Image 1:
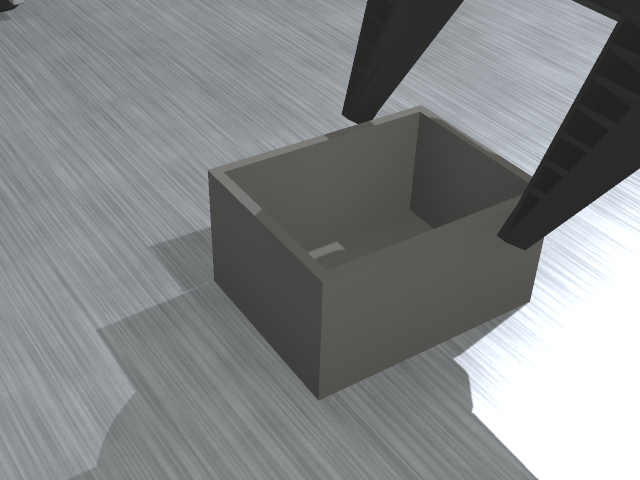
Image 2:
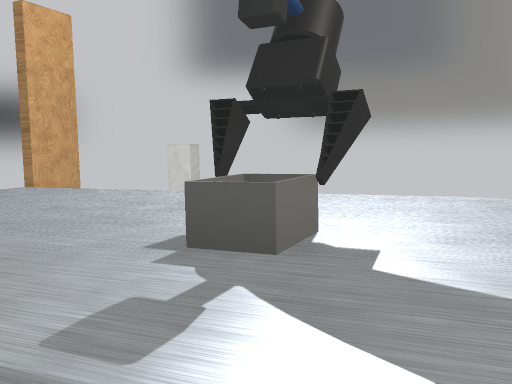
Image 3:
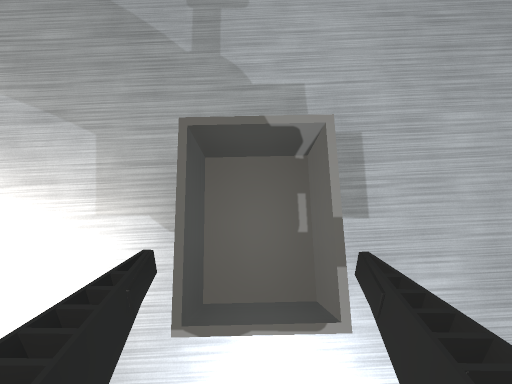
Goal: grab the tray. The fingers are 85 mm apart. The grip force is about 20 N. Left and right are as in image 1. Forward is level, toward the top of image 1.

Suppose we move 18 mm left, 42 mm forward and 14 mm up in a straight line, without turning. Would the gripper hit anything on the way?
Yes
